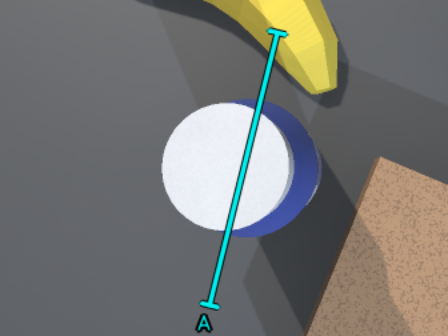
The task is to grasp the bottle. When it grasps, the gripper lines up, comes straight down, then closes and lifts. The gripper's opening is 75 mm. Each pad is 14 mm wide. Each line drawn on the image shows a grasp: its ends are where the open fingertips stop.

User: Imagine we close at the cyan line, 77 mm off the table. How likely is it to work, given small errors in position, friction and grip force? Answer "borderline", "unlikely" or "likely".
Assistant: likely
